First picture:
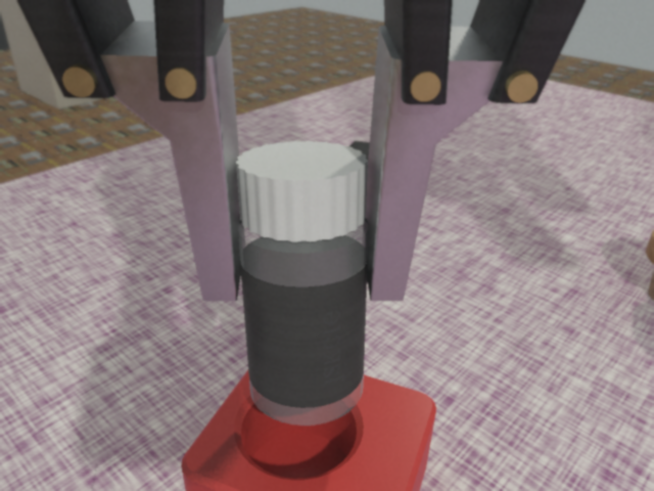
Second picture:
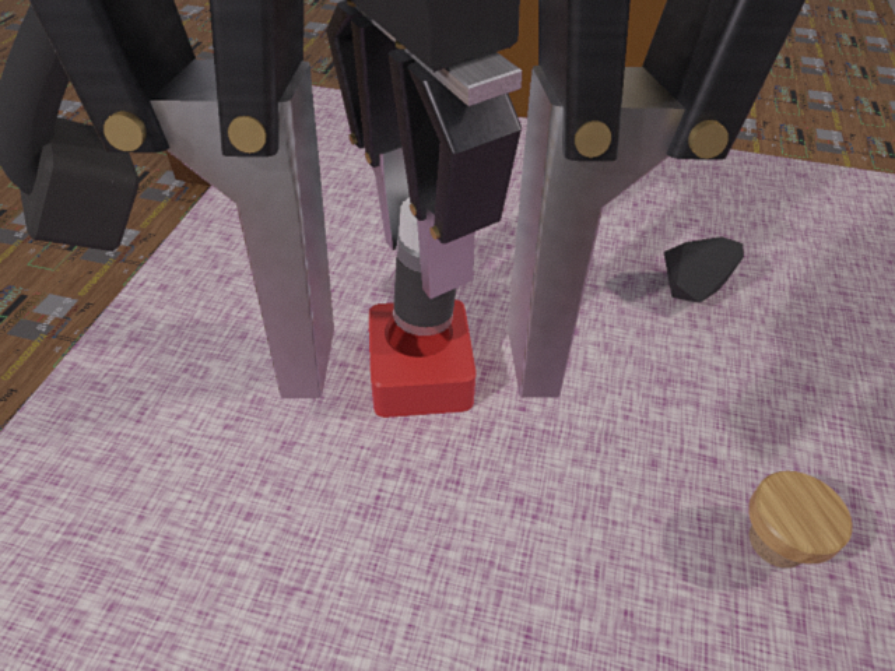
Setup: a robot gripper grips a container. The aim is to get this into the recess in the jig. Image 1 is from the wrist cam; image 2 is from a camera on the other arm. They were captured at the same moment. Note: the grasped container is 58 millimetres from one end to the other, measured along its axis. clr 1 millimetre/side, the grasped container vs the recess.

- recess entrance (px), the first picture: (299,423)
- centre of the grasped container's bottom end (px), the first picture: (306,390)
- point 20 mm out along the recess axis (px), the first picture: (298,364)
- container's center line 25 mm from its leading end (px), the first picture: (305,303)
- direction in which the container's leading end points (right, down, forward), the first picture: [0.00, 0.90, 0.44]
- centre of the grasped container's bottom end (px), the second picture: (422,318)
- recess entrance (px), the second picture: (418,331)
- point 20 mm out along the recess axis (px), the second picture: (418,301)
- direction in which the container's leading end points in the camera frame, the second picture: [-0.10, 0.72, 0.68]
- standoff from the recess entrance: 10.4 mm
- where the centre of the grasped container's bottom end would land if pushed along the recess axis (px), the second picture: (422,333)
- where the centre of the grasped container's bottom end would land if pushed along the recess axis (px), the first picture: (306,420)
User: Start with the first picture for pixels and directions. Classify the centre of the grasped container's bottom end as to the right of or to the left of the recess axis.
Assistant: right
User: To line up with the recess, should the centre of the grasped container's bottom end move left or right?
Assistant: left
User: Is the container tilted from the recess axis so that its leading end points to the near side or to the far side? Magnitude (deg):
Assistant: 6° to the near side
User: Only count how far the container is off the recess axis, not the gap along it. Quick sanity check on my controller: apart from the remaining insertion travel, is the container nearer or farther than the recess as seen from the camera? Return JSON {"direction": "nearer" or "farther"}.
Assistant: {"direction": "farther"}
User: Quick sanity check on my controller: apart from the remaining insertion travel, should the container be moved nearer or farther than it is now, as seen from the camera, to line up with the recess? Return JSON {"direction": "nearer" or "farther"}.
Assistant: {"direction": "nearer"}
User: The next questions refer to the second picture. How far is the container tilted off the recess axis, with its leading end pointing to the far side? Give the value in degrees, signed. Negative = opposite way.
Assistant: -4
